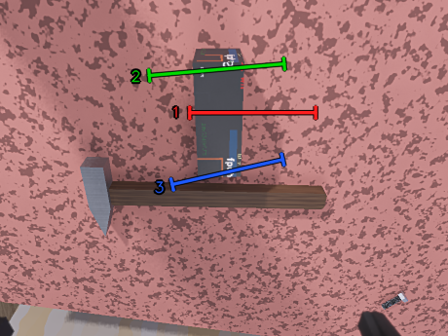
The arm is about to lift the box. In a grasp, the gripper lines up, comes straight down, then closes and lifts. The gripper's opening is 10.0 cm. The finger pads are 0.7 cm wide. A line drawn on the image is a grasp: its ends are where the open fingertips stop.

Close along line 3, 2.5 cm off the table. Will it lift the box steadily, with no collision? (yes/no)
no
